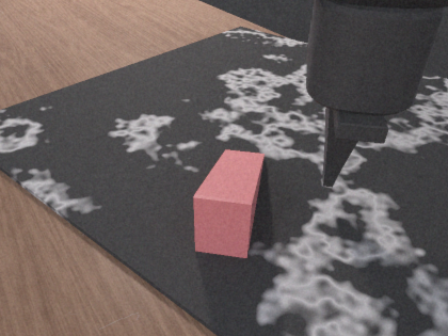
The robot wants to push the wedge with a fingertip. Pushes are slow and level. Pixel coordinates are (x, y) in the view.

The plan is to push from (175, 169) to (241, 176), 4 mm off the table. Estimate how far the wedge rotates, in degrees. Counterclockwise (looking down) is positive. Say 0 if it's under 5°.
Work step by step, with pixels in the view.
In the view, it goes mostly right.
The center of mass is at (231, 195). Projected to the push's height, it's at (231, 205).
The push's line passes above the center of mass.
Pushing right, above the center of mass, turns it clockwise.
Answer: -24
